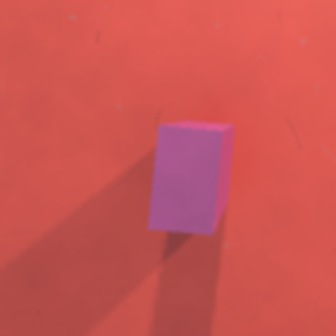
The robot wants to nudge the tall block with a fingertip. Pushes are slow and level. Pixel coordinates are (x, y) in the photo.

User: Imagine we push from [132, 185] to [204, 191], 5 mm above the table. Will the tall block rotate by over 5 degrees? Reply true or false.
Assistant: true

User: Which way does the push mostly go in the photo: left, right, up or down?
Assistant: right
